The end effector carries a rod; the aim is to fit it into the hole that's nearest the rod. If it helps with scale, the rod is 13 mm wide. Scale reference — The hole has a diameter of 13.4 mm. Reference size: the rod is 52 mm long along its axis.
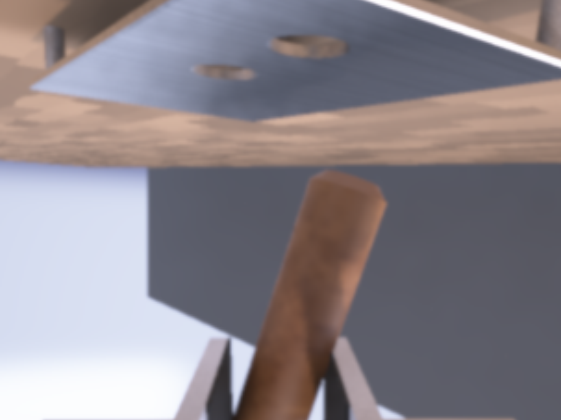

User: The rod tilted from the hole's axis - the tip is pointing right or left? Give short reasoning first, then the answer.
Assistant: Tip at [352, 179]
30 mm back along its center line: [293, 351]
If it were straight, that would be at [335, 357]
The difference has a component of 42.8 px left
At about 5.76 px/mm, that's 42.8 / 5.76 = 7.4 mm
Its rear end leans asin(7.4 / 30) = 14° that way, so its tip points right
Answer: right

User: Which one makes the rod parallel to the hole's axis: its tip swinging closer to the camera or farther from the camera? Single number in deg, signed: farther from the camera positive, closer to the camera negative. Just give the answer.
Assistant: -4

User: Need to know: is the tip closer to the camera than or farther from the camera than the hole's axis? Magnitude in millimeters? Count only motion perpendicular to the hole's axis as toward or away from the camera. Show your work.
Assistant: Tip at [352, 179], hole at [309, 47]
Gap along the axis ≈ 19.6 mm
Pushed straight in, it lands at [364, 44]
Its miss has a component of 5.5 px closer to the camera
Scale that way ≈ 1.76 px/mm
Offset = 5.5 / 1.76 = 3.1 mm
Answer: closer, 3.1 mm

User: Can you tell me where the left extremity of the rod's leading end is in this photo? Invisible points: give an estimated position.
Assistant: [325, 170]

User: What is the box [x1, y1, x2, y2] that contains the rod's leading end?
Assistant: [325, 169, 378, 188]

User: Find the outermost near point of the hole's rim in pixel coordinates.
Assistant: [308, 34]

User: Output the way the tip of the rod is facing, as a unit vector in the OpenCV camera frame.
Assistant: [0.31, -0.93, -0.21]
